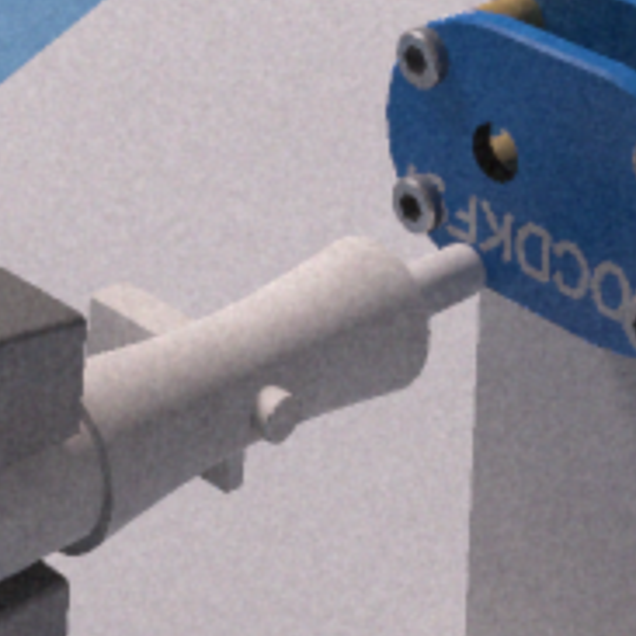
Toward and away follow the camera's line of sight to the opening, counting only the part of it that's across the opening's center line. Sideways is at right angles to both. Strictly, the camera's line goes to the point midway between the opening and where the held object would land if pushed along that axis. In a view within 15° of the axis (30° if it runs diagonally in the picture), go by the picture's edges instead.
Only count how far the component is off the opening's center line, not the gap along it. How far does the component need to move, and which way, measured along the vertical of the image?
8 mm toward the top

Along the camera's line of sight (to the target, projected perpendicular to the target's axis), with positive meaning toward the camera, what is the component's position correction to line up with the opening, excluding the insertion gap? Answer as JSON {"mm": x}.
{"mm": 10}

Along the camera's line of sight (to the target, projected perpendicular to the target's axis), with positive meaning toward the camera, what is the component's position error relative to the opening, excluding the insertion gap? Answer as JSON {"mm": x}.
{"mm": -10}

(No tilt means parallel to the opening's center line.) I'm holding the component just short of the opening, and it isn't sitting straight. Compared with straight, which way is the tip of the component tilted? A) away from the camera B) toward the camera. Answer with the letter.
A

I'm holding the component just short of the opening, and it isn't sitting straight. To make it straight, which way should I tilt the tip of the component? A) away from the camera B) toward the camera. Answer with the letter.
B

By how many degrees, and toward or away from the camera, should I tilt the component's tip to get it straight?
6.0 degrees, toward the camera.
